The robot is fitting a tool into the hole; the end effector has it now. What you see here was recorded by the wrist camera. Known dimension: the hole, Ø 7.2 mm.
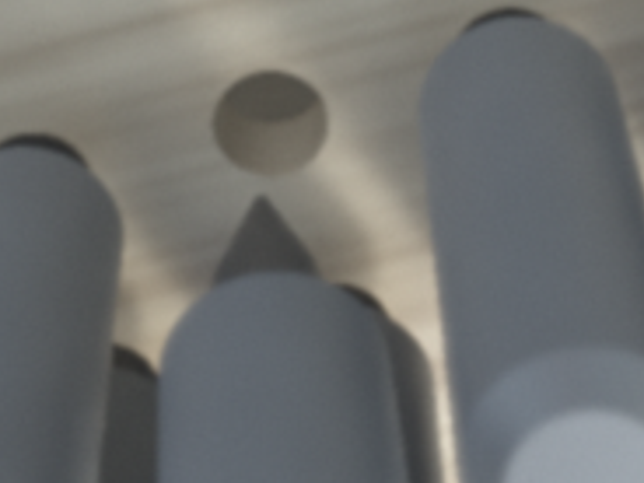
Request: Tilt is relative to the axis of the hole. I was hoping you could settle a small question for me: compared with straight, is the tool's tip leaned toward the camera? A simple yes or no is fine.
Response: Yes

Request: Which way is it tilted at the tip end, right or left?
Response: left

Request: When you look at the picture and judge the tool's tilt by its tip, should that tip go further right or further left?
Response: The tip should go further right.

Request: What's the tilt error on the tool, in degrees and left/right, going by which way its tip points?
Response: 2.7° left
